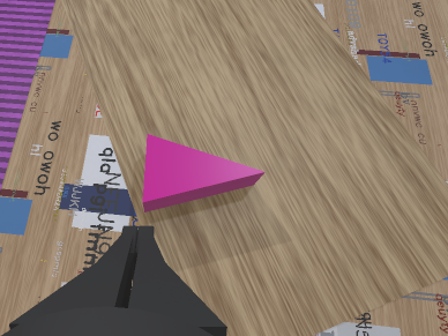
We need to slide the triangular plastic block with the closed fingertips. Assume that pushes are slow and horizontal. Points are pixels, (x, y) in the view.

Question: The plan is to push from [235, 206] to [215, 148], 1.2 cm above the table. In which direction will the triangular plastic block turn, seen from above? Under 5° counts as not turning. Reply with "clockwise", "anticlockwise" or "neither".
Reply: anticlockwise
